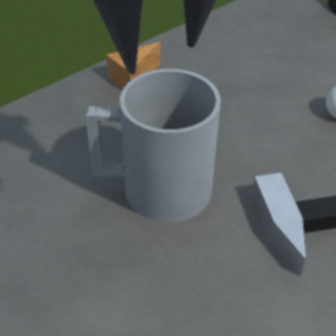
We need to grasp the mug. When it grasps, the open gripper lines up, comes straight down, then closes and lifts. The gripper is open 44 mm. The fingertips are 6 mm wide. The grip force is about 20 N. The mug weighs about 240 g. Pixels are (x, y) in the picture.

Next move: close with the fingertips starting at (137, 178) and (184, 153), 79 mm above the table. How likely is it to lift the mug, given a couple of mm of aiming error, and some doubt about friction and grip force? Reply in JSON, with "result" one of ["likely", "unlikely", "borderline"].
{"result": "unlikely"}
